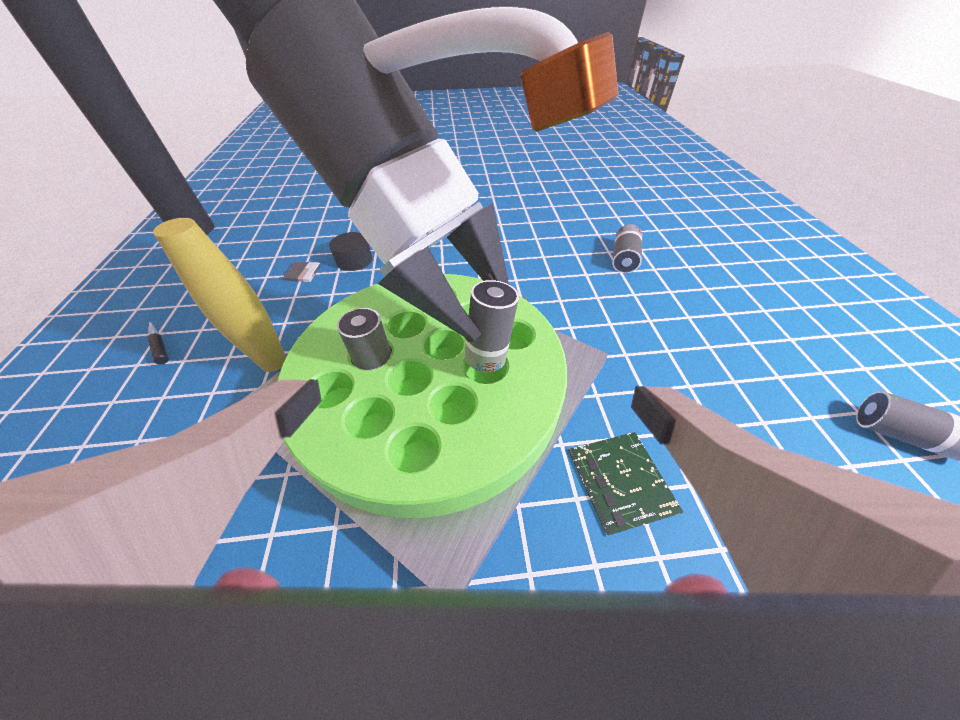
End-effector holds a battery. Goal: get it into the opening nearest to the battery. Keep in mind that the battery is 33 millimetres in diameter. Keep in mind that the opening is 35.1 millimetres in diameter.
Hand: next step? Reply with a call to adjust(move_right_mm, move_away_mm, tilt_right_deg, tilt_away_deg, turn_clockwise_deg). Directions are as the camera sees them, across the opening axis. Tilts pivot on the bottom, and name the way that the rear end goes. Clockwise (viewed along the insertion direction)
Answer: adjust(0.5, 0.0, -7, -5, 0)
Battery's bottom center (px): (485, 357)
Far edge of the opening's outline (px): (485, 349)
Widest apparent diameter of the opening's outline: 43 px
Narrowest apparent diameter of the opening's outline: 33 px
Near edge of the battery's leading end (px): (485, 372)
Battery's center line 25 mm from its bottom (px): (488, 333)
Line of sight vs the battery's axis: 46.2 deg
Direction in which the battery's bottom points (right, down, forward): [-0.11, 0.70, 0.70]
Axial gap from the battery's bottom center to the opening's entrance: 9.8 mm
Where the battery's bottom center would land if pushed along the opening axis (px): (485, 365)
